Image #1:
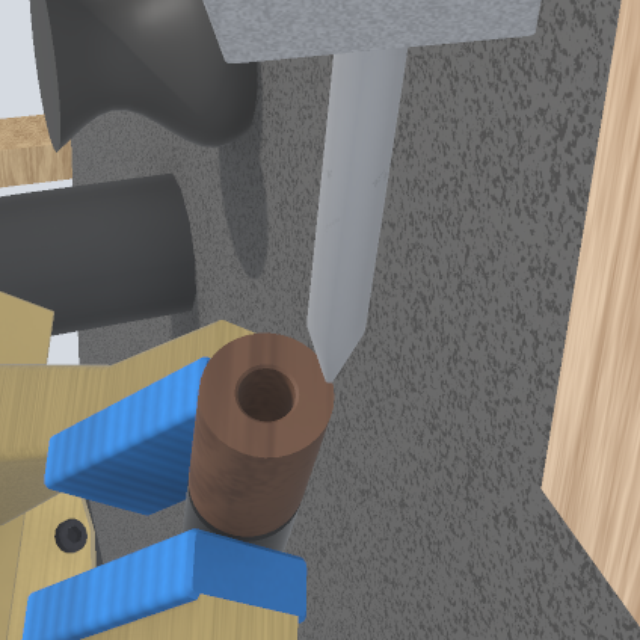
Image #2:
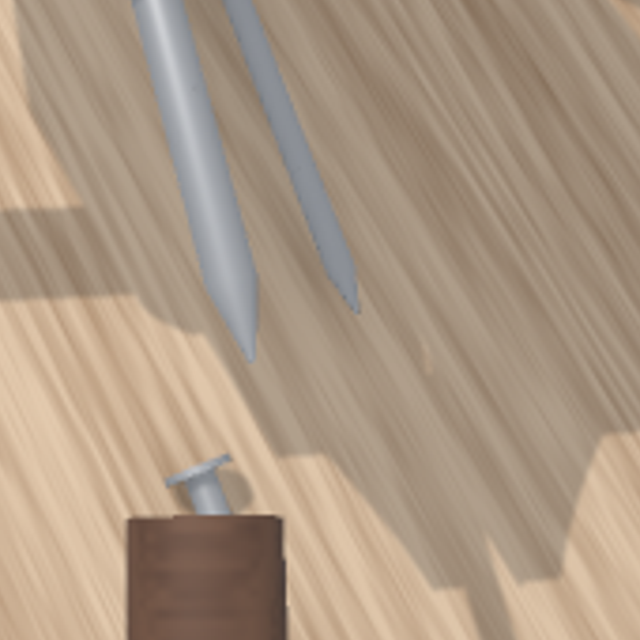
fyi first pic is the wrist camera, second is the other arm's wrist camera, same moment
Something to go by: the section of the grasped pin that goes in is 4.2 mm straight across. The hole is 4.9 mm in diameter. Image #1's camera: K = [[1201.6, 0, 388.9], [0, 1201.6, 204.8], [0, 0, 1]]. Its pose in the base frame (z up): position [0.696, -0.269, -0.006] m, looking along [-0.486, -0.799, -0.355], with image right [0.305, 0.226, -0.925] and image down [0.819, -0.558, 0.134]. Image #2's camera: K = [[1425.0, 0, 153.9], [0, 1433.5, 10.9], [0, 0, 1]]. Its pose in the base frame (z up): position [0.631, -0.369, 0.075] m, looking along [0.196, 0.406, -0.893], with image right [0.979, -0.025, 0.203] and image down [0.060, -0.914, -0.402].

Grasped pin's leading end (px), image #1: (329, 379)
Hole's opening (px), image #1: (267, 393)
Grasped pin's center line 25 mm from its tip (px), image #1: (361, 120)
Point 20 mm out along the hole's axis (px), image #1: (294, 274)
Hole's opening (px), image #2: (204, 517)
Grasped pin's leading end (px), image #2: (252, 362)
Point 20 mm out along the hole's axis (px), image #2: (198, 240)
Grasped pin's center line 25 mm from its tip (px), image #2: (172, 58)
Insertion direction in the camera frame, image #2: [0.01, 0.93, -0.36]
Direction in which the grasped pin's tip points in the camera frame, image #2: [0.24, 0.92, -0.31]
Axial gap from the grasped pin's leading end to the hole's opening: 11.3 mm
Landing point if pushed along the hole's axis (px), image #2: (258, 518)
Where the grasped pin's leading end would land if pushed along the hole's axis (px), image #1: (310, 438)
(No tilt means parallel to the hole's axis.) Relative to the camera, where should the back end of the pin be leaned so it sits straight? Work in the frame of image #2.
Away from the camera
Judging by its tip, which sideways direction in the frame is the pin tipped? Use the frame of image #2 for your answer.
Right
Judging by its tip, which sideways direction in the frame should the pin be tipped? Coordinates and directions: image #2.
Left
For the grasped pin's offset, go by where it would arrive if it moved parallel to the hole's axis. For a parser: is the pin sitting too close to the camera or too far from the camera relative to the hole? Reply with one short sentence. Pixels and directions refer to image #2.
It is too far from the camera.
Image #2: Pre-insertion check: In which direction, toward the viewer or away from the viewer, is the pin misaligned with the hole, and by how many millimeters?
Away from the viewer, 3.6 mm
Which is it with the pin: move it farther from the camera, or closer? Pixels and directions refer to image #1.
Move it farther from the camera, 2.9 mm.
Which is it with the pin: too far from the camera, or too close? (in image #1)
Too close to the camera, 2.9 mm.
